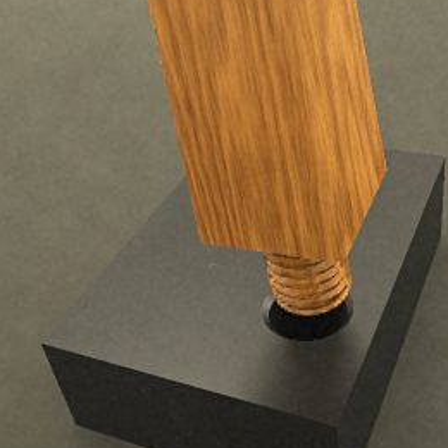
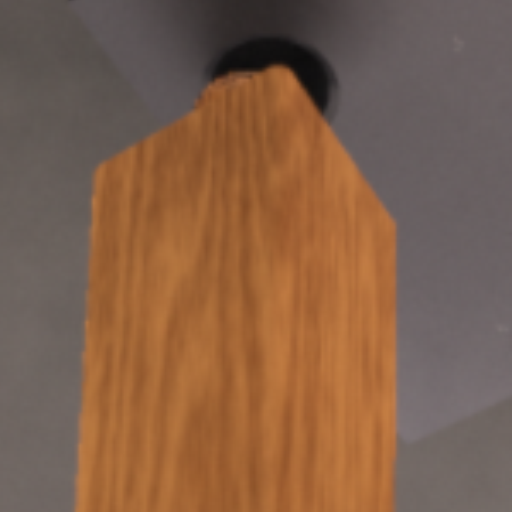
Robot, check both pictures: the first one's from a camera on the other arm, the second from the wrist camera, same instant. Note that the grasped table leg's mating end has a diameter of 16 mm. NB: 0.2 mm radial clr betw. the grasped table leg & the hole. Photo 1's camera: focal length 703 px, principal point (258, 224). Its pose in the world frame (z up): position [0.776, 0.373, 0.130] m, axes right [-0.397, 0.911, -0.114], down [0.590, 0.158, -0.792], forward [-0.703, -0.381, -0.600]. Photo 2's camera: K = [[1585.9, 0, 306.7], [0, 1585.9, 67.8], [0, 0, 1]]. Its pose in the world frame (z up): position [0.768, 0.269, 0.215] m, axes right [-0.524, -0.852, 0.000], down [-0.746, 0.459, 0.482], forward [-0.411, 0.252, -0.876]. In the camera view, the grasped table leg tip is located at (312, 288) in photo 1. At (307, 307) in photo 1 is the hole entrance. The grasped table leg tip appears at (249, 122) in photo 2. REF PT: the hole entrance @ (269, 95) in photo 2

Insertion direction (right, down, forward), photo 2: [0.00, -0.48, 0.88]
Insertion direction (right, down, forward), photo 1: [0.11, 0.79, 0.60]
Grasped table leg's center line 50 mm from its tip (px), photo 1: (266, 59)
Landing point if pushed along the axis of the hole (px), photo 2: (250, 95)
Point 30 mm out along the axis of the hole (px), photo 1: (295, 189)
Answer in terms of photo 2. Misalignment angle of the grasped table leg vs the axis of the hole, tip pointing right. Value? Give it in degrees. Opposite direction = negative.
-1
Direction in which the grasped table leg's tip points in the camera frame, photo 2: [-0.02, -0.41, 0.91]
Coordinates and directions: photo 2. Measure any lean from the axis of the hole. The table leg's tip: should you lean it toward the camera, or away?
toward
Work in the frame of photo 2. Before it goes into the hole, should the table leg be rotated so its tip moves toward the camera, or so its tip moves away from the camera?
It should be rotated so its tip moves toward the camera.
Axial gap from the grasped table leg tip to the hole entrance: 7 mm
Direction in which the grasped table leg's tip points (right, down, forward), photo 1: [0.19, 0.76, 0.62]
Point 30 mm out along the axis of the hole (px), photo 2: (264, 220)
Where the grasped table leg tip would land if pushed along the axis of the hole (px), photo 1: (314, 314)
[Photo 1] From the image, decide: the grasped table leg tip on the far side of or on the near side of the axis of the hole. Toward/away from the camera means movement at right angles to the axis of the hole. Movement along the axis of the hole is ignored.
Near side
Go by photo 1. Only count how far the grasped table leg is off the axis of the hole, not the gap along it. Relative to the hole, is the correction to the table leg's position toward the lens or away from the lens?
Away from the lens
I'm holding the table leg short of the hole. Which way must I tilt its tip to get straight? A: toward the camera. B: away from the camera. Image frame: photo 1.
A
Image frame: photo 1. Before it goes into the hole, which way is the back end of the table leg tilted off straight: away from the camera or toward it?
The back end is tilted 2° toward the camera.
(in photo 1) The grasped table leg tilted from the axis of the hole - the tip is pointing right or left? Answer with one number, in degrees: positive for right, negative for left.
4
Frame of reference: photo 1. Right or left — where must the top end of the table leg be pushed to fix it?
It must be pushed to the right.
